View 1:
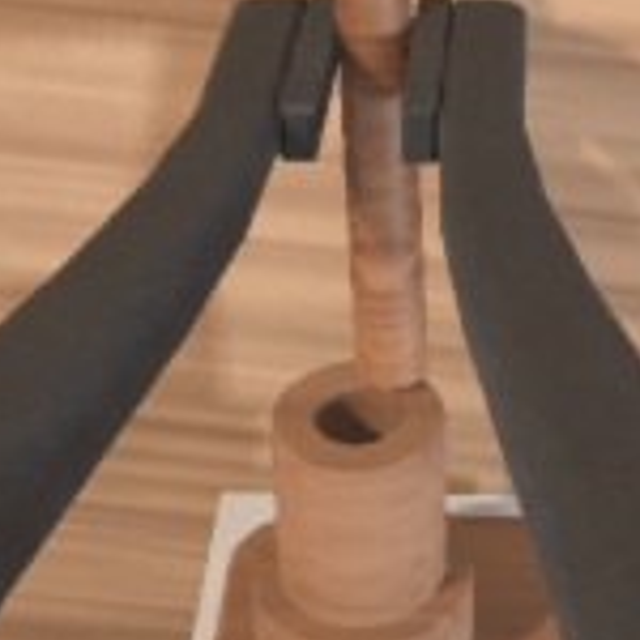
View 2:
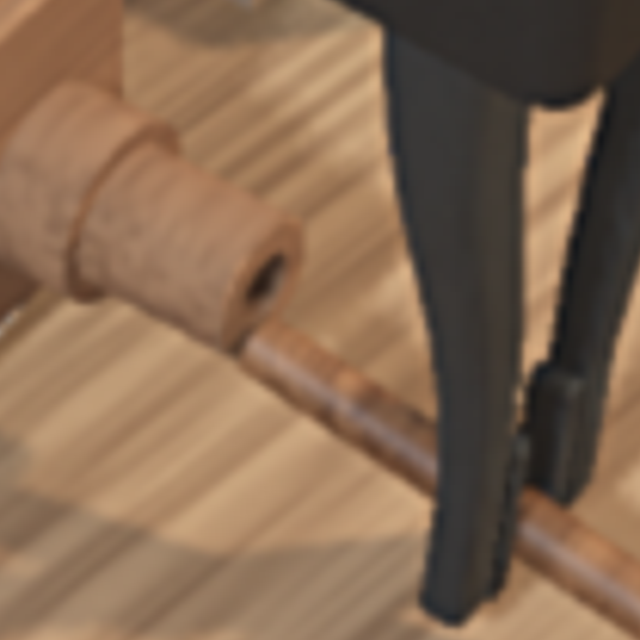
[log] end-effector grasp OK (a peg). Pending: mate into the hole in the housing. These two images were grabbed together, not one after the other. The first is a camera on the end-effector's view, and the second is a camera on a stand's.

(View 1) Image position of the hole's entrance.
(357, 413)
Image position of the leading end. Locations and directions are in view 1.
(392, 374)
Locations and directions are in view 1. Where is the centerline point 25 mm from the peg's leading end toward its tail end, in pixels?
(376, 50)
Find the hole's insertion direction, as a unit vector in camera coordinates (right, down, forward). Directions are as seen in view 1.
[-0.01, 0.90, 0.44]
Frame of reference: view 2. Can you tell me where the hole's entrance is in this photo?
(264, 289)
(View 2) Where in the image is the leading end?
(253, 339)
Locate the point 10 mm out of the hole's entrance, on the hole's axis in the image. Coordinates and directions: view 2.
(365, 343)
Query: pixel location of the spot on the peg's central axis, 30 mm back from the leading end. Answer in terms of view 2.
(558, 546)
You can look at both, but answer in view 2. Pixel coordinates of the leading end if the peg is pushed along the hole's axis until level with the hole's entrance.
(247, 336)
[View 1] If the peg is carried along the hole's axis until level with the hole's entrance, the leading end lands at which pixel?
(392, 380)
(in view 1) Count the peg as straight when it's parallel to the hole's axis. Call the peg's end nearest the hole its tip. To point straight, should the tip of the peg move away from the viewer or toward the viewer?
away
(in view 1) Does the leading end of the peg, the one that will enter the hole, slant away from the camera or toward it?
toward
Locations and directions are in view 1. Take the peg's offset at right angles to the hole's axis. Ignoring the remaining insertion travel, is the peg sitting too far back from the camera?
Yes.
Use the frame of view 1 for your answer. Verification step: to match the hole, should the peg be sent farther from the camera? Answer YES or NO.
NO
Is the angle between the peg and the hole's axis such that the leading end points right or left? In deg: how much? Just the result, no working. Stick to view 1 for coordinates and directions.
right, 1°
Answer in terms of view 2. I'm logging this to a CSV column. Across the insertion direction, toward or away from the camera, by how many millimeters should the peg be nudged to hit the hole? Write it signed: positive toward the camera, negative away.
1.4
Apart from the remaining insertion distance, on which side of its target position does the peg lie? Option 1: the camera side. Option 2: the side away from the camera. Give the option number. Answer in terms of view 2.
2
